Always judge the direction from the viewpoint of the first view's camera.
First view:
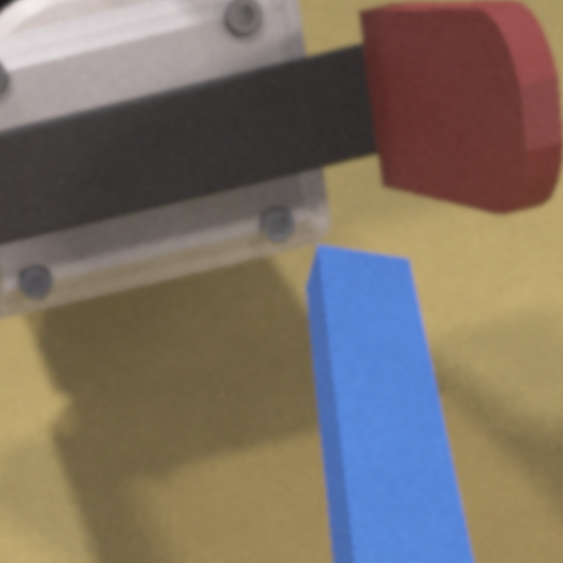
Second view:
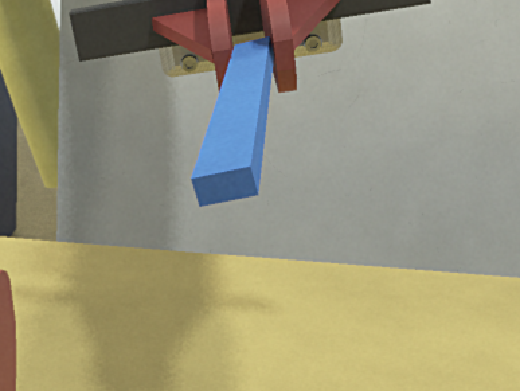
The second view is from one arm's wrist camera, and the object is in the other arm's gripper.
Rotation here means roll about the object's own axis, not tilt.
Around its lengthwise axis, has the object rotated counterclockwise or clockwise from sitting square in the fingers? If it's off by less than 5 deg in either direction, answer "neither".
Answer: clockwise
